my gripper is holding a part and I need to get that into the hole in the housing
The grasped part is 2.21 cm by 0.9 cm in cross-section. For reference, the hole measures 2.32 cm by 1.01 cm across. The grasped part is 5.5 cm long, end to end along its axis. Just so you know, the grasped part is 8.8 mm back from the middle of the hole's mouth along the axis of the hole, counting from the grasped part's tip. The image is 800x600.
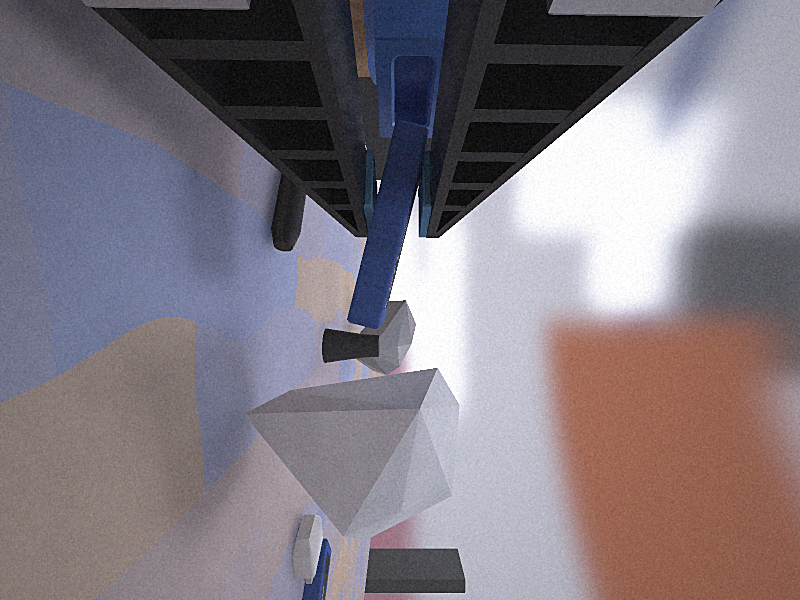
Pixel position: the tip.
(412, 139)

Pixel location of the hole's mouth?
(412, 97)

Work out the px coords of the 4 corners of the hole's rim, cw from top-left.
(393, 57), (434, 58), (426, 128), (394, 127)

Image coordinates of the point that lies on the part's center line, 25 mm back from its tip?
(391, 223)

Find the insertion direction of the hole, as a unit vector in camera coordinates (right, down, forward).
[0.01, -0.97, 0.26]

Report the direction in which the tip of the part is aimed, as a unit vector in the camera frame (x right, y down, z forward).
[0.25, -0.97, -0.06]

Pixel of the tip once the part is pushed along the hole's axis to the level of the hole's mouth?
(412, 114)

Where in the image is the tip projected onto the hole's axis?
(412, 123)

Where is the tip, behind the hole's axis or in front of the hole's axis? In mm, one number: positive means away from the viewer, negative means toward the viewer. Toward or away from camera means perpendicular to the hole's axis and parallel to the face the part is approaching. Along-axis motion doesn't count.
6.2

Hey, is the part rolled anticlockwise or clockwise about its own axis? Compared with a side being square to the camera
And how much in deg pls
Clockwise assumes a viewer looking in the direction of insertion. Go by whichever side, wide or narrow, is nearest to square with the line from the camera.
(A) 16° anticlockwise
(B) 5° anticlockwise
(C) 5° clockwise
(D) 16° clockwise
B

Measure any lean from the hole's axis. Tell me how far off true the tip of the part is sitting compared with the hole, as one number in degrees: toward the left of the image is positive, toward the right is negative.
-15°

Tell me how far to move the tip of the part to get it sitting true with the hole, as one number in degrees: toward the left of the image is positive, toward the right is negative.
15°

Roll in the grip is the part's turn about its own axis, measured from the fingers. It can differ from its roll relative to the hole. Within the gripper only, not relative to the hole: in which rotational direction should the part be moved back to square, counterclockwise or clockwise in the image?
Clockwise

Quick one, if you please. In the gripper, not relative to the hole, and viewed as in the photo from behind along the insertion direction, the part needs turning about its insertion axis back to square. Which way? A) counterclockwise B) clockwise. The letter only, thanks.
B

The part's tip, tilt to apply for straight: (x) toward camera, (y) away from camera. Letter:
y

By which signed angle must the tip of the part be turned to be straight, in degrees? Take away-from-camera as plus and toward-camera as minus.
+18°

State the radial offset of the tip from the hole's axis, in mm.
6.2 mm
